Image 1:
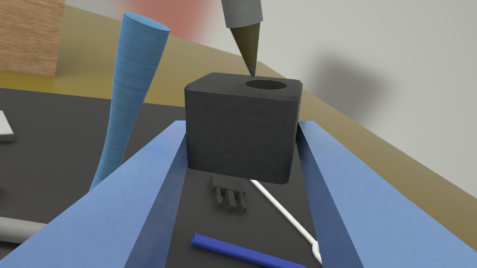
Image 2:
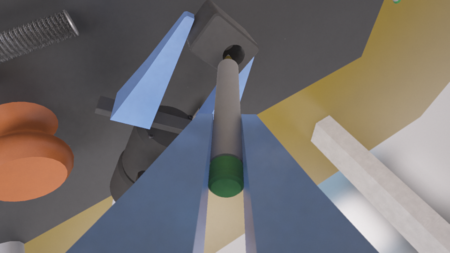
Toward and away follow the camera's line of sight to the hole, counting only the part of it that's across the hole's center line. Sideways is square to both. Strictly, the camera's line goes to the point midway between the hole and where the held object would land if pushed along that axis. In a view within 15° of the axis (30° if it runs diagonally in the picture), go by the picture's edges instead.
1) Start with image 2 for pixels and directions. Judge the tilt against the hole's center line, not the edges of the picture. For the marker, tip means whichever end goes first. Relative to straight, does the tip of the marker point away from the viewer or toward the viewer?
away

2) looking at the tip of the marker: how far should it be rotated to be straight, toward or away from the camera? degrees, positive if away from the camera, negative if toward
-7°

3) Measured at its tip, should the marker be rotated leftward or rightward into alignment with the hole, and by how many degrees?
Leftward, 12°

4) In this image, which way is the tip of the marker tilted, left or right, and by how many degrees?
Right, 12 degrees

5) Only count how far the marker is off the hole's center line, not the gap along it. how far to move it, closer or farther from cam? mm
farther, 3 mm

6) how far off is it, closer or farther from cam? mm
closer, 3 mm

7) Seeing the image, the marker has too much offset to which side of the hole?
The left

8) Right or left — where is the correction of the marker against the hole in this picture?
Right
